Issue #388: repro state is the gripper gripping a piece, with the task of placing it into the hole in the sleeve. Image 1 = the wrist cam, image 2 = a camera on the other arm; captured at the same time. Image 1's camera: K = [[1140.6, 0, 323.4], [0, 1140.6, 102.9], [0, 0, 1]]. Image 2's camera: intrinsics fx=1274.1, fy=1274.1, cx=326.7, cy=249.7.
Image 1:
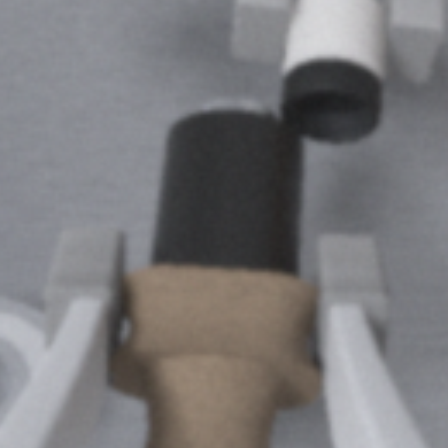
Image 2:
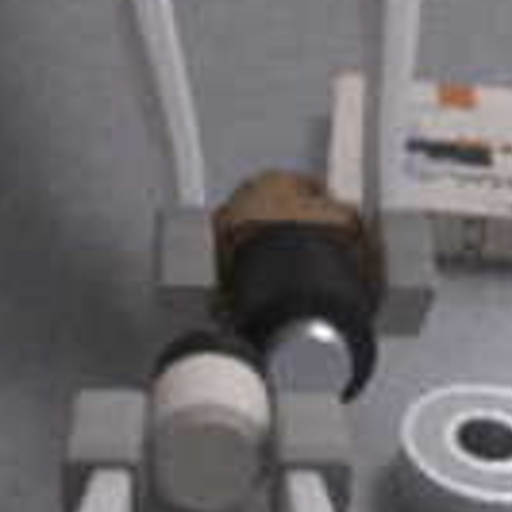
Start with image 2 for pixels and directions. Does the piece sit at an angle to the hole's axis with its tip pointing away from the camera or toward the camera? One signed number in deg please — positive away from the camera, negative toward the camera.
-0.5
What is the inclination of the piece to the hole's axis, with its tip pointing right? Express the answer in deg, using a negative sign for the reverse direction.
2.4
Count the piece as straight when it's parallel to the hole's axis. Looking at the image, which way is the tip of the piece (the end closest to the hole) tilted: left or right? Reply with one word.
right
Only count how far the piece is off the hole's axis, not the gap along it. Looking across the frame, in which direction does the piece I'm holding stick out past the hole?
To the right.
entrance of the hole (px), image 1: (330,117)
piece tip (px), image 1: (238,118)
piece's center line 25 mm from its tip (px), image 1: (226,251)
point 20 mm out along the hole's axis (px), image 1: (321,219)
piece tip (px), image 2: (309,371)
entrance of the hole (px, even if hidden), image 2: (209,378)
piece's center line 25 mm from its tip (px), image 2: (295,303)
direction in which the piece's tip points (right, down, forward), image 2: [0.11, 0.40, -0.91]
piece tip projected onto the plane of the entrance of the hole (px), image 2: (310,380)
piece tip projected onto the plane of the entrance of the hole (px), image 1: (240,106)
